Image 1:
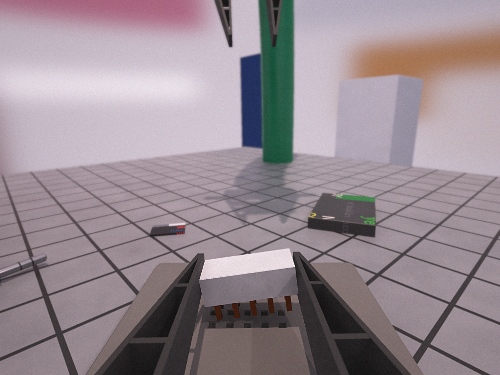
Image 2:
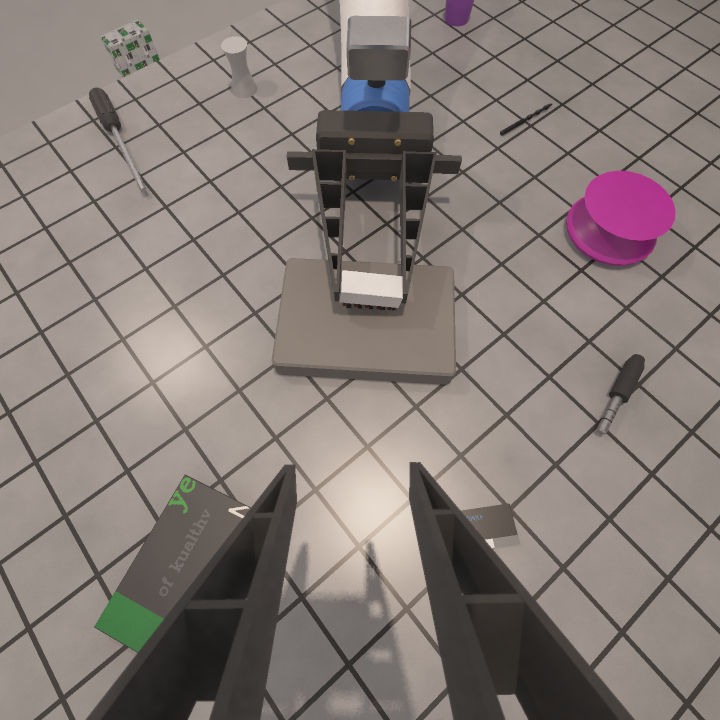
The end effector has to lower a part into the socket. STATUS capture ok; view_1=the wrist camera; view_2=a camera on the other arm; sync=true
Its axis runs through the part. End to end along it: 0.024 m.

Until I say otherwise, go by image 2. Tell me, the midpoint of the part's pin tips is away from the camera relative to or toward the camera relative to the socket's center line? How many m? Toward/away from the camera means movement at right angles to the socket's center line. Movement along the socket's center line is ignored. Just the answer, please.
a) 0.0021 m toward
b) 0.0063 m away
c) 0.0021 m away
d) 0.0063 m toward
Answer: a

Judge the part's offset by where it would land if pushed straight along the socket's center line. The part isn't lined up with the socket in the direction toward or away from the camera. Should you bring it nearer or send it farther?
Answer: Farther

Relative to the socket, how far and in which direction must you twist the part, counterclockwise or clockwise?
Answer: Twist it 1.9° clockwise.
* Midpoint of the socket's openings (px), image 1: (247, 318)
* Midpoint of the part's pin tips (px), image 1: (254, 308)
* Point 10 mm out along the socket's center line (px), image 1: (247, 299)
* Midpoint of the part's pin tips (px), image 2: (366, 301)
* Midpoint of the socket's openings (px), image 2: (371, 302)
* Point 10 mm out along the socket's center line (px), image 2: (371, 294)
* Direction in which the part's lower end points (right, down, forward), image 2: [-0.13, 0.38, 0.91]
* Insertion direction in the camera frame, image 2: [0.00, 0.40, 0.92]
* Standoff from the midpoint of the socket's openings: 0.0039 m
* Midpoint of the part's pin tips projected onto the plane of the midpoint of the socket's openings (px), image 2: (366, 304)
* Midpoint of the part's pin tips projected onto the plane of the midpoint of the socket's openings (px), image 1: (254, 315)

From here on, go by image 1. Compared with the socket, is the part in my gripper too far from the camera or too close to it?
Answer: It's too far from the camera.

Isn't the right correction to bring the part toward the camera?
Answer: Yes
